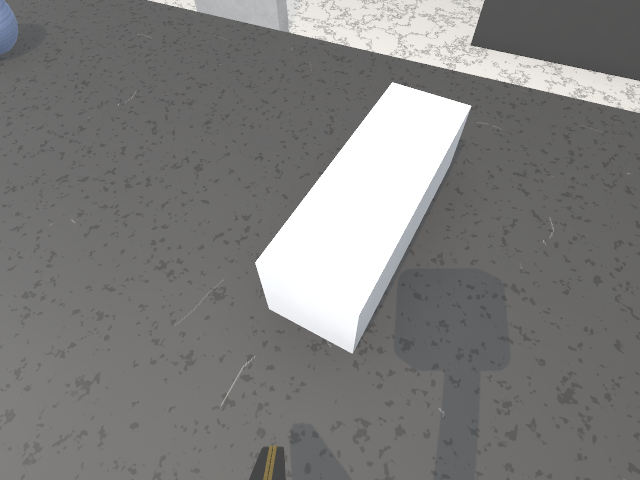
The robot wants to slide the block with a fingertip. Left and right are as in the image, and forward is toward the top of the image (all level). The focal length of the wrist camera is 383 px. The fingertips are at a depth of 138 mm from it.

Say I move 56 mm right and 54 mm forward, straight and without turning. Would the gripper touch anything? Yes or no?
No
